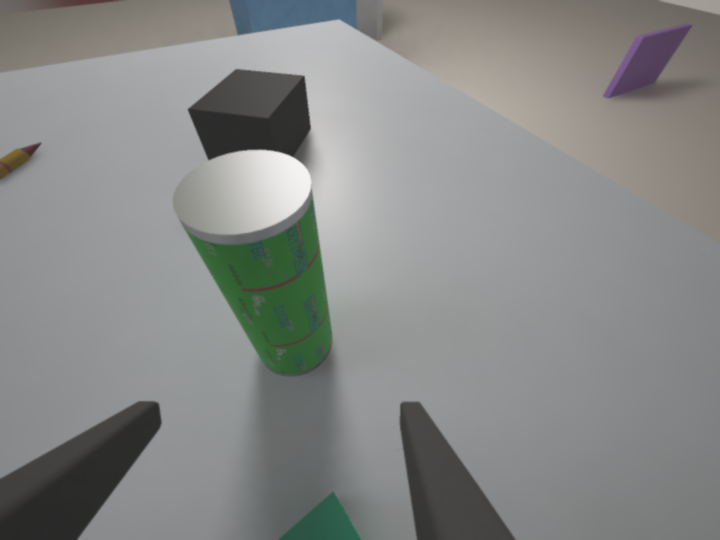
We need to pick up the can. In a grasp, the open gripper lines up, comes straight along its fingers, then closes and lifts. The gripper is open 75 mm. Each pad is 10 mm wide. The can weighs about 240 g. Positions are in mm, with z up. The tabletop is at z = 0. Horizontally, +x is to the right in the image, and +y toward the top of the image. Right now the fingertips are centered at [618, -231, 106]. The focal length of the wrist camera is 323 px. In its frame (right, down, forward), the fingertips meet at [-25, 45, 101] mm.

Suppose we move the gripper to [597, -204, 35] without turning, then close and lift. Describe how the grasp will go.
The fingers miss it, and close on air.

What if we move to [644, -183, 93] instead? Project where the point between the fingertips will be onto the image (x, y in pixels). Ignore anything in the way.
[362, 306]

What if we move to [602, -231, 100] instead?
[236, 419]

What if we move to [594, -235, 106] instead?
[200, 427]

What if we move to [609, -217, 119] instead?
[252, 354]
